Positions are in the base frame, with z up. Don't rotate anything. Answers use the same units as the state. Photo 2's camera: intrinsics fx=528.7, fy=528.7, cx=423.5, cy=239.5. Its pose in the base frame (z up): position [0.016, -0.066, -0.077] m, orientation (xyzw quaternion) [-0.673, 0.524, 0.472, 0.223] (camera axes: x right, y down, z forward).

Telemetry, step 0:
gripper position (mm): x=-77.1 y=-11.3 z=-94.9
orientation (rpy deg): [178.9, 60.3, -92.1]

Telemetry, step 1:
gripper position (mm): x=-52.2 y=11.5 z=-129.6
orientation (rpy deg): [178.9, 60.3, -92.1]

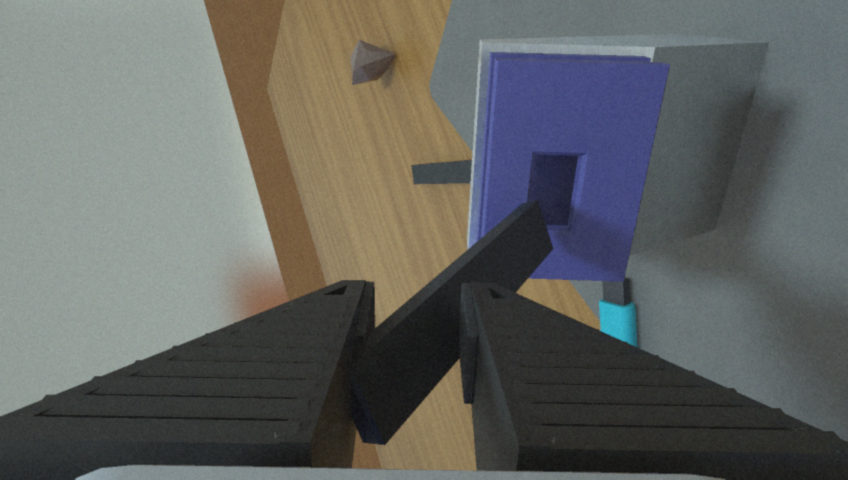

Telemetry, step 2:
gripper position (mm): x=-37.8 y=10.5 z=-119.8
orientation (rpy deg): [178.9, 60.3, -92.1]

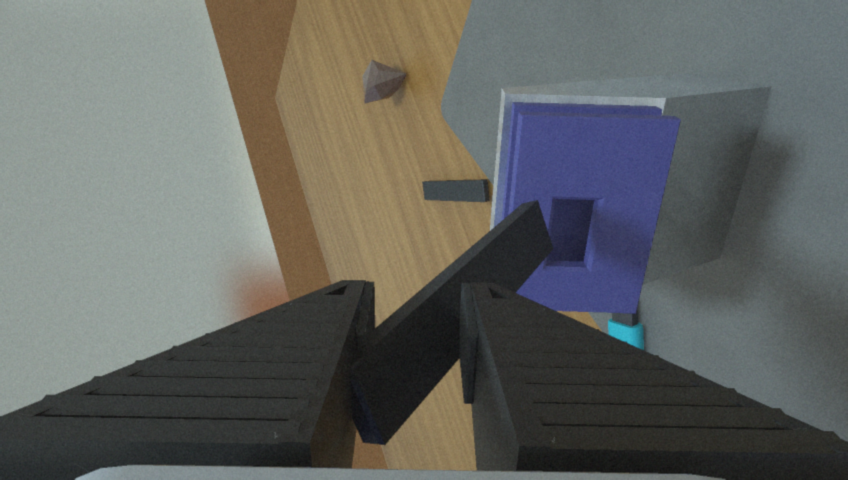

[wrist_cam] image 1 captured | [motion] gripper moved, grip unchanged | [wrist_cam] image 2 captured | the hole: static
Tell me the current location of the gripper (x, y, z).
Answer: x=-37.8 y=10.5 z=-119.8

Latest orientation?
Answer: [178.9, 60.3, -92.1]

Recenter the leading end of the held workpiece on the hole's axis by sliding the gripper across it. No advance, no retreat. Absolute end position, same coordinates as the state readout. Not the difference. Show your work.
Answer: Now at x=-37.8 y=10.5 z=-119.8
Move by x=-7.7 y=-6.1 z=-10.6
x: -37.8 - 7.7 = -45.5
y: 10.5 - 6.1 = 4.4
z: -119.8 - 10.6 = -130.4
Answer: x=-45.5 y=4.4 z=-130.4
